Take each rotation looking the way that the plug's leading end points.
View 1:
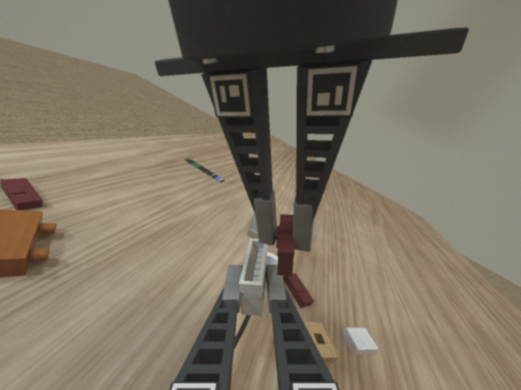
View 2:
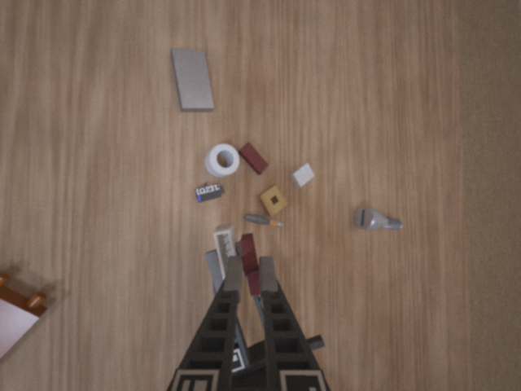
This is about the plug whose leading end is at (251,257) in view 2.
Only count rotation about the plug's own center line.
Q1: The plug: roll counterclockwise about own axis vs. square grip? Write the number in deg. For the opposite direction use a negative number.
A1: 11
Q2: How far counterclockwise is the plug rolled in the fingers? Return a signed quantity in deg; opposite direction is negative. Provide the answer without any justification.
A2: 11
